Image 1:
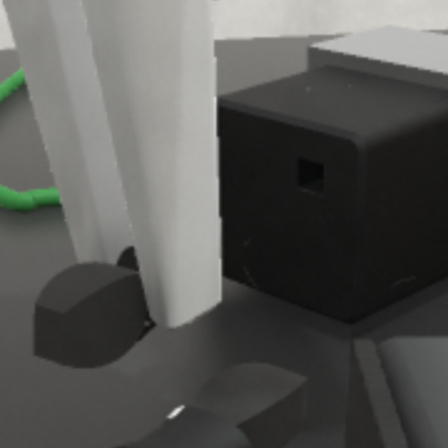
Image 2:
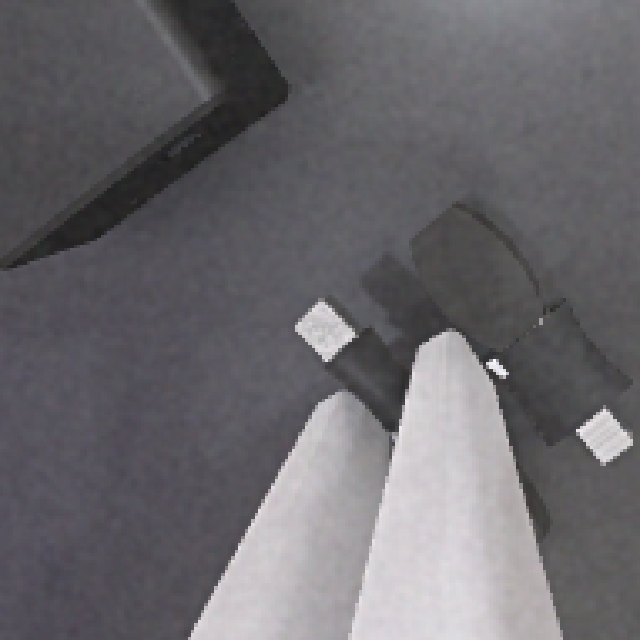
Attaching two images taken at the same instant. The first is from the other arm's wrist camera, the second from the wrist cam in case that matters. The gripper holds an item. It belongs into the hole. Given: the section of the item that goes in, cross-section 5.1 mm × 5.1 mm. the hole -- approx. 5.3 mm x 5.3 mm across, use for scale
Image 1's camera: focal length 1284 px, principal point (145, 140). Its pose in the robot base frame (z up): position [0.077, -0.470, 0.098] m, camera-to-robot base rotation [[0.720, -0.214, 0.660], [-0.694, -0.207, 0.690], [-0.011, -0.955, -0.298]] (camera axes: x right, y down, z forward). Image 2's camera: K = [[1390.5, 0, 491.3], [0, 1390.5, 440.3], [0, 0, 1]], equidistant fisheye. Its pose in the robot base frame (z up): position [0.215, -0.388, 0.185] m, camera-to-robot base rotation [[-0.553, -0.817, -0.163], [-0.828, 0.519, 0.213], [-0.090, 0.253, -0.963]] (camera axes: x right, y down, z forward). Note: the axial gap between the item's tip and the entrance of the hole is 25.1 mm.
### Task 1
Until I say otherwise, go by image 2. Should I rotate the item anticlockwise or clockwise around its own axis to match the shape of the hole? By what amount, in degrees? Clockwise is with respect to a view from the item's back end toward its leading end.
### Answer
0°

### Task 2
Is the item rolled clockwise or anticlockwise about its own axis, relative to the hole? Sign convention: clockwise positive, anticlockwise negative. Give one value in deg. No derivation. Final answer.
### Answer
0

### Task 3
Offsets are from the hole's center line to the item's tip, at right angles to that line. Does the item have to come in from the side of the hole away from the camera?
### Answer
Yes

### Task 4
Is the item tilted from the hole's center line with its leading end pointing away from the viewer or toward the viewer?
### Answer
away

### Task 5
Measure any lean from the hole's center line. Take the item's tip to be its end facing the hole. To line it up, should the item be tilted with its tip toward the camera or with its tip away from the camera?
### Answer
Tilt it 7° with its tip toward the camera.

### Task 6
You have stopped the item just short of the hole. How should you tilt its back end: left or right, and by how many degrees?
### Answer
Left, 9°
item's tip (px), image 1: (208, 258)
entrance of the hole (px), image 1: (310, 176)
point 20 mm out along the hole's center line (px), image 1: (229, 205)
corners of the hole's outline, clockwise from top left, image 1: (298, 158), (323, 164), (322, 194), (297, 187)
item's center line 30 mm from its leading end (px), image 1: (91, 314)
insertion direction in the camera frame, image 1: [0.72, -0.21, 0.66]
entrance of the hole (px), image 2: (178, 147)
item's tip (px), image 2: (313, 310)
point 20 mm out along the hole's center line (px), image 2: (273, 287)
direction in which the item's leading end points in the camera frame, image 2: [-0.69, -0.72, -0.05]
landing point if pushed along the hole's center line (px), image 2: (199, 143)
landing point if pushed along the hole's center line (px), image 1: (310, 218)

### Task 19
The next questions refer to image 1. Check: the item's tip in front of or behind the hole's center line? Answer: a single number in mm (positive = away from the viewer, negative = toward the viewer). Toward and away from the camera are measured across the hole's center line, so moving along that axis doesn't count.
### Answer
3

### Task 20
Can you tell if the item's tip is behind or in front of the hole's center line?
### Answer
behind

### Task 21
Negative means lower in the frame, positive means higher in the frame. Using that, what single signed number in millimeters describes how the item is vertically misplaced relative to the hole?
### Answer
-7 mm
